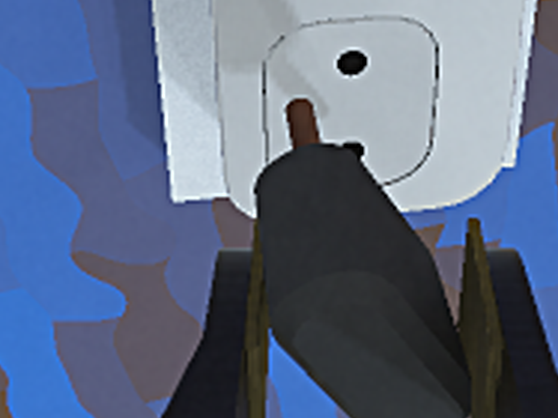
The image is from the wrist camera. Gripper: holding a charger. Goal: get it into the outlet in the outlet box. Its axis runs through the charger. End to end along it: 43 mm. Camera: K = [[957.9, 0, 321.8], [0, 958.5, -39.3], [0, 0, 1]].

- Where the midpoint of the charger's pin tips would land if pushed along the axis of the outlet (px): (320, 111)
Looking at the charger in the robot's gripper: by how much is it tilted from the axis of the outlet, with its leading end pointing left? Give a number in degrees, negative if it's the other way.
0.0
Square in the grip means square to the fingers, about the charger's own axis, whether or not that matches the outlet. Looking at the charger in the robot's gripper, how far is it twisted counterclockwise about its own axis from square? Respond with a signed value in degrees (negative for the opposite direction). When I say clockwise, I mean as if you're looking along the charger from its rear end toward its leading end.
29.5
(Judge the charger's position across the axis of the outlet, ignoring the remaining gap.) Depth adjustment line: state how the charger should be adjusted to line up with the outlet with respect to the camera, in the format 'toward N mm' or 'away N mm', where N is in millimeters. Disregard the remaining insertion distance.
away 1 mm
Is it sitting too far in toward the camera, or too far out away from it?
Too far in toward the camera
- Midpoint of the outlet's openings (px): (351, 109)
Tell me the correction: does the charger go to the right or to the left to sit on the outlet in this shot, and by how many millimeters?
To the right, 5 millimeters
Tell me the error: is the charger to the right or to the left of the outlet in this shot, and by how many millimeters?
To the left, 5 millimeters
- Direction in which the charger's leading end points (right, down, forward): [-0.15, -0.49, 0.86]
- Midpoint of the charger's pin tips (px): (328, 145)
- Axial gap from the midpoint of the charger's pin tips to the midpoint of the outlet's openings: 8 mm
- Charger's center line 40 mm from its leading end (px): (377, 357)
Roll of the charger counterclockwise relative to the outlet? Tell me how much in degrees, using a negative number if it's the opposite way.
29.5
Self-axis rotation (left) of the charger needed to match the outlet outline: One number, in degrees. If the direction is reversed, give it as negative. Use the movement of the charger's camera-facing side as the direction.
-29.5
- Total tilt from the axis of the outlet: 0.0 degrees
